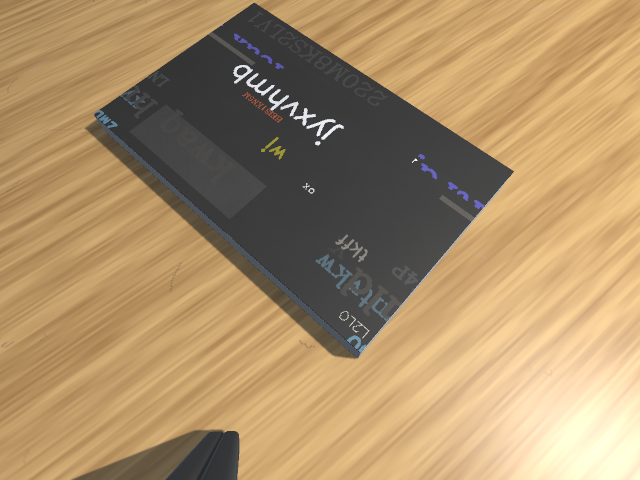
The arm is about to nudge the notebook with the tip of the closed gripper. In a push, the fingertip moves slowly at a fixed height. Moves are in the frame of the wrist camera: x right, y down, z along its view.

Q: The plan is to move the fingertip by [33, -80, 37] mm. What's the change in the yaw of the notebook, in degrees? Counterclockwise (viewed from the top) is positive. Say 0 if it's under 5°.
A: 23

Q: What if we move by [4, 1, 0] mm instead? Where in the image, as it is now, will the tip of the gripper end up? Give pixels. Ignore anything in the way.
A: [238, 443]

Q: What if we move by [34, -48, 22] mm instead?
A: [343, 257]

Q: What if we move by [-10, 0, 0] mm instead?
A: [187, 440]
